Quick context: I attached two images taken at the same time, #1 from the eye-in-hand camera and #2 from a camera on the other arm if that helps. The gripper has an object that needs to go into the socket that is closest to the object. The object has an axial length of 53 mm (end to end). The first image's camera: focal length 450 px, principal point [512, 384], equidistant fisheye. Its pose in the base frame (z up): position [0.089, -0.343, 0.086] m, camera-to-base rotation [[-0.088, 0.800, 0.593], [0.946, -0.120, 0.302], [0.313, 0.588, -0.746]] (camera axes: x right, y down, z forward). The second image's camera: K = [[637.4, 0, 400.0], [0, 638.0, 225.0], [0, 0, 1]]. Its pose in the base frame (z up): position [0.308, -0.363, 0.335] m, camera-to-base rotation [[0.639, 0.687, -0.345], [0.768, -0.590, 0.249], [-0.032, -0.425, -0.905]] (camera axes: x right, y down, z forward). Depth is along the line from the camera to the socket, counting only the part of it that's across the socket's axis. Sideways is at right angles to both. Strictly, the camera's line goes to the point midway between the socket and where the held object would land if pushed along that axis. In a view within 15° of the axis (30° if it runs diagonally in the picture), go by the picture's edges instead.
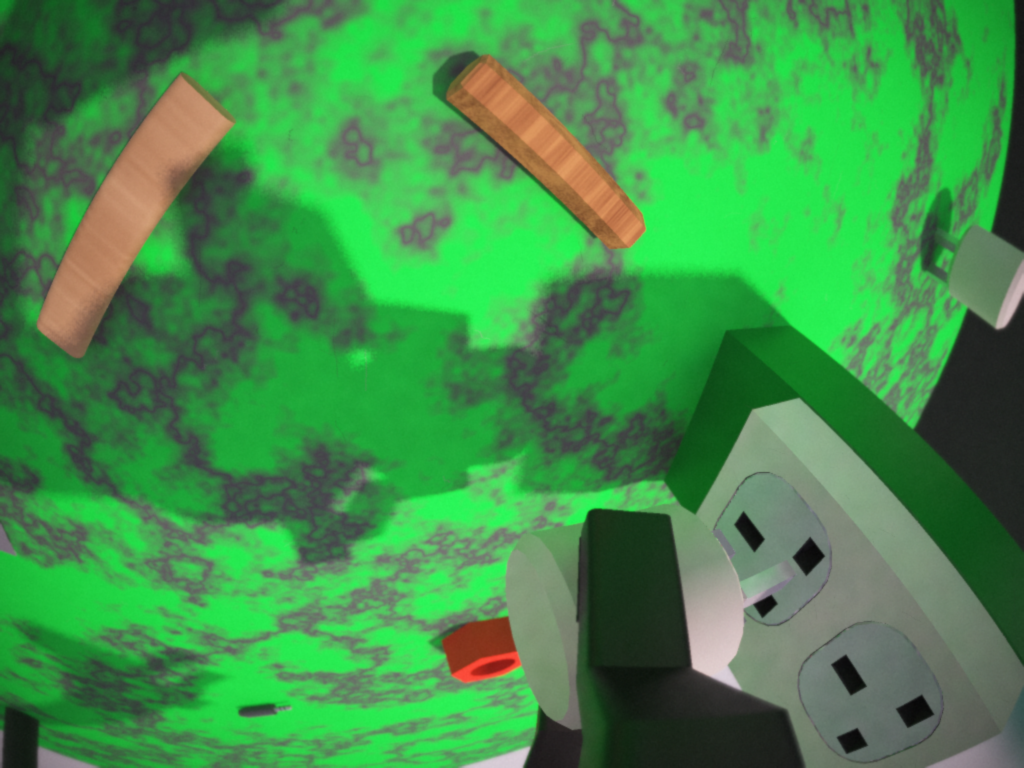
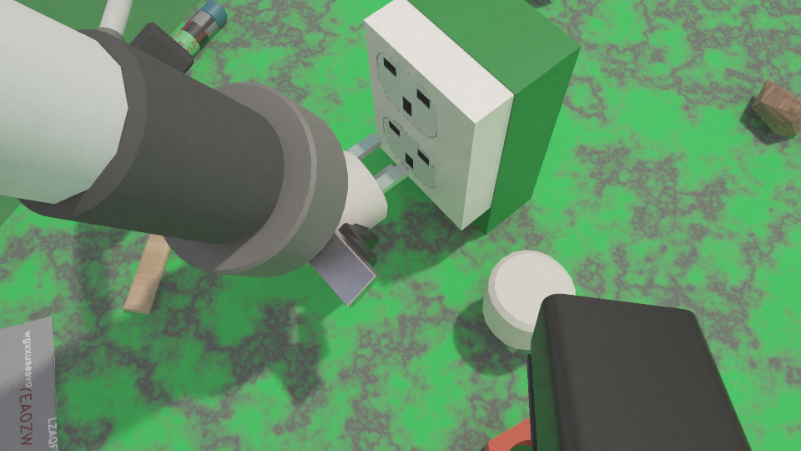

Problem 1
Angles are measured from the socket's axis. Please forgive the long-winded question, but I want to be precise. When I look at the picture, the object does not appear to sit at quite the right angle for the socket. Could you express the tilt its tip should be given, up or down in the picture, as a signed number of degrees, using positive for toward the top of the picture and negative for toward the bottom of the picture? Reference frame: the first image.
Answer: +3°

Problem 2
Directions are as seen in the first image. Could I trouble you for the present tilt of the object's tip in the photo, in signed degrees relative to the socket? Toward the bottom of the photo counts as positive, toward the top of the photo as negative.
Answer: +3°

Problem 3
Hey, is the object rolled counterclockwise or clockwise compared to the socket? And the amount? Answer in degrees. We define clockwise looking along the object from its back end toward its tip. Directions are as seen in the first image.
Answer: 0°

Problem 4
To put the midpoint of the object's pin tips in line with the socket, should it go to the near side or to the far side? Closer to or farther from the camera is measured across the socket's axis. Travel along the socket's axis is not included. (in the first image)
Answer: far side
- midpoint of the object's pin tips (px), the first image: [740, 568]
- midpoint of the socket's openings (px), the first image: [764, 553]
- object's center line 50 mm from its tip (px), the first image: [549, 632]
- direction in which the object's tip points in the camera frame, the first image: [0.95, -0.07, 0.30]
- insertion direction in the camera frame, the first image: [0.95, -0.12, 0.30]
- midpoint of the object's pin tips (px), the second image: [392, 162]
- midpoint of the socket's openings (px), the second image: [409, 153]
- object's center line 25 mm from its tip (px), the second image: [352, 191]
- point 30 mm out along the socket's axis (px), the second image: [362, 187]
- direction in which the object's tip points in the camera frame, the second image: [0.79, -0.58, 0.21]
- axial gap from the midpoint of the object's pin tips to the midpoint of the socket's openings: 10.1 mm
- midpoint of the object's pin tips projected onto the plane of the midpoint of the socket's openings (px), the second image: [408, 151]
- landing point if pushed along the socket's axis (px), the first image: [767, 554]

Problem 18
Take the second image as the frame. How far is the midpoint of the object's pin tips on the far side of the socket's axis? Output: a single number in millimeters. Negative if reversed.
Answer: -0.5
